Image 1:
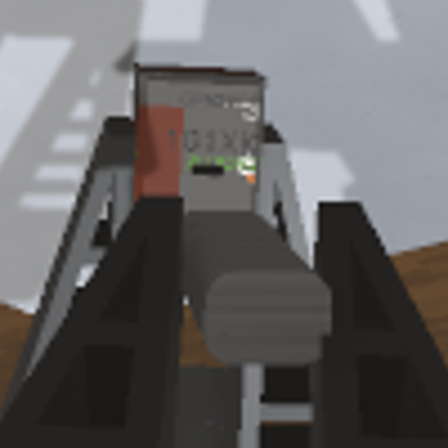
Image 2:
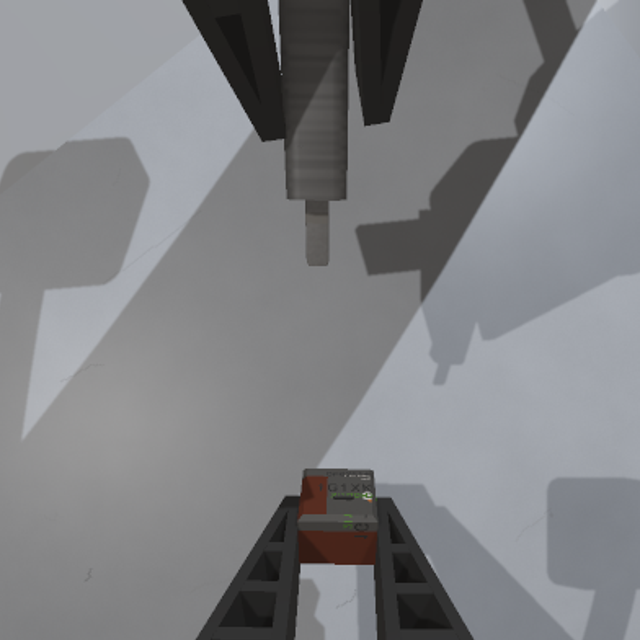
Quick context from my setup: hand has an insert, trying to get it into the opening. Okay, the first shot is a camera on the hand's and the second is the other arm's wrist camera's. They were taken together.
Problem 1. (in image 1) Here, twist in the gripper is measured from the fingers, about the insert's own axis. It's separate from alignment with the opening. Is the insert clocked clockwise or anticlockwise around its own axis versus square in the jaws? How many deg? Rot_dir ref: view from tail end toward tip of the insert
Can't tell exactly from this view: somewhere between 5.0 deg clockwise and 32.0 deg anticlockwise. A closer look or another angle would help.
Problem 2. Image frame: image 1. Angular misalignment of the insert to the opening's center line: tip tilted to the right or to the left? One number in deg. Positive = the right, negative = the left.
0.2
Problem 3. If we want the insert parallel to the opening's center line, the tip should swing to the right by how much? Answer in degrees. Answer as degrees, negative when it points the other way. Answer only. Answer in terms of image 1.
-0.2
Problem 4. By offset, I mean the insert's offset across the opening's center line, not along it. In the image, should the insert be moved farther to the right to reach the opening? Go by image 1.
Yes
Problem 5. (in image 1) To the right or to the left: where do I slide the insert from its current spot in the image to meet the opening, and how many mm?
To the right, 6.7 mm
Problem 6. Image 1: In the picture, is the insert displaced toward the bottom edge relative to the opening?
No
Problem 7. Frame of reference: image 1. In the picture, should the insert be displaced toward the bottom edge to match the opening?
Yes
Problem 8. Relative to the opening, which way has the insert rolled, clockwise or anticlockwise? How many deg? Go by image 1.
Unclear from this view: somewhere between 11.0 deg clockwise and 27.0 deg anticlockwise. A closer look or another angle would help.
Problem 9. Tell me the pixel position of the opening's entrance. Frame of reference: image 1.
(207, 170)
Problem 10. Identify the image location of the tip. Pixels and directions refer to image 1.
(209, 230)
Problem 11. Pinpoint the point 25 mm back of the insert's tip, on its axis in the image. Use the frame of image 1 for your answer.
(232, 264)
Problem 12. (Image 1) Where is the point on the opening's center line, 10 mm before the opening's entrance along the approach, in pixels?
(214, 179)
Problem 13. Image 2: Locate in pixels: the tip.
(317, 266)
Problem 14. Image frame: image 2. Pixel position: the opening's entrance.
(343, 497)
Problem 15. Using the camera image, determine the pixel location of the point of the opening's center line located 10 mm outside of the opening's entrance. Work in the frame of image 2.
(344, 468)
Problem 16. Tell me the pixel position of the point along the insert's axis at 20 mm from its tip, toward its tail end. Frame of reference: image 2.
(316, 160)
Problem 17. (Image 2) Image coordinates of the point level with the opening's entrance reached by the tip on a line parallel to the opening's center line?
(320, 494)
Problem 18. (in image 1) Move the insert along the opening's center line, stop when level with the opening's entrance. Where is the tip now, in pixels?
(169, 160)
